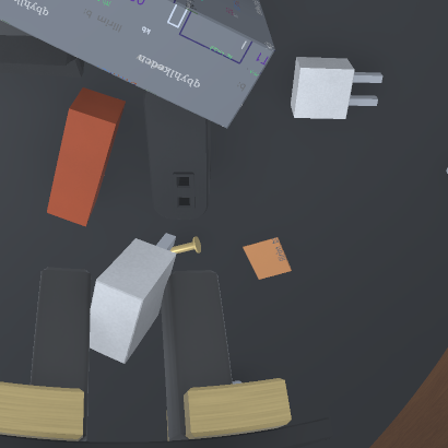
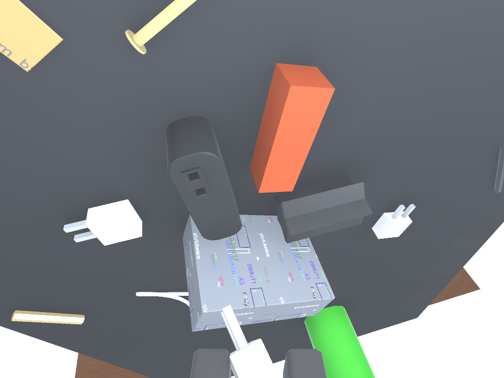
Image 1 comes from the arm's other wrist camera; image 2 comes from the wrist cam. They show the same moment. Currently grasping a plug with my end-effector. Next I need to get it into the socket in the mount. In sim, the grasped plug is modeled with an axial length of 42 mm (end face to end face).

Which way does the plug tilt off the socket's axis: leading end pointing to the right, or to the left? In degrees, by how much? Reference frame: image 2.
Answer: 14.3 degrees left
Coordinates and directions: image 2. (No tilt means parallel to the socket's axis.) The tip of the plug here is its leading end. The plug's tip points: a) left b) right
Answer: a
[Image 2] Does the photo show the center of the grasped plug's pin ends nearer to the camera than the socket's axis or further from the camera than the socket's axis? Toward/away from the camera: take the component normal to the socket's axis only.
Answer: further
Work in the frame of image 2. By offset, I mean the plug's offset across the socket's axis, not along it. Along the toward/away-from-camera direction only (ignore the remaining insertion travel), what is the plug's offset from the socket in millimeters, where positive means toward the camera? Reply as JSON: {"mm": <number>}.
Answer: {"mm": -18.9}
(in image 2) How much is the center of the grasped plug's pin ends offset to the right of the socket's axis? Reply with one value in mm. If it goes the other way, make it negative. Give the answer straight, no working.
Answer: 3.3
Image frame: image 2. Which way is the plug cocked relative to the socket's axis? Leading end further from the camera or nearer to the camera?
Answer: nearer
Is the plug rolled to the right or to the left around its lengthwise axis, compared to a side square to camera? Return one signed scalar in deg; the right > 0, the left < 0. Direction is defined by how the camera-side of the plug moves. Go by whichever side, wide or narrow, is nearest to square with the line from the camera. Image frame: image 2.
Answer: 5.7
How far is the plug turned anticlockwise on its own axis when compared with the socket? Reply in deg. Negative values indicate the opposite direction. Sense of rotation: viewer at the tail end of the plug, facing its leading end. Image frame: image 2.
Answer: -11.7
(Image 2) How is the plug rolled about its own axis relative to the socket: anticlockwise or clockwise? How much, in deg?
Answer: 11.7 degrees clockwise
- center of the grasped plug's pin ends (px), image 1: (165, 253)
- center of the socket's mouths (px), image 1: (184, 192)
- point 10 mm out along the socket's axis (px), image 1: (181, 206)
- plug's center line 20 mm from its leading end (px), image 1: (143, 283)
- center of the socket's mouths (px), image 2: (196, 185)
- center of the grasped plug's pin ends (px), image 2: (225, 309)
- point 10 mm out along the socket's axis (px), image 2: (199, 200)
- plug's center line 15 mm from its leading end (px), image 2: (240, 344)
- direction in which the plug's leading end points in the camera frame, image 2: [-0.46, -0.80, 0.39]
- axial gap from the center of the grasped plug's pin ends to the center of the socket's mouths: 57.3 mm
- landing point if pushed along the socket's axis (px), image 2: (207, 207)
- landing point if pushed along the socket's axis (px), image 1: (182, 158)
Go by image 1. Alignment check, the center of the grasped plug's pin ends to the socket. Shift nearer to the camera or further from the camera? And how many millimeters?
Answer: 19.0 mm further
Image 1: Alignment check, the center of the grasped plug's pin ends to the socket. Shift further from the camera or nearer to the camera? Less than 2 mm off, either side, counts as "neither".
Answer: further
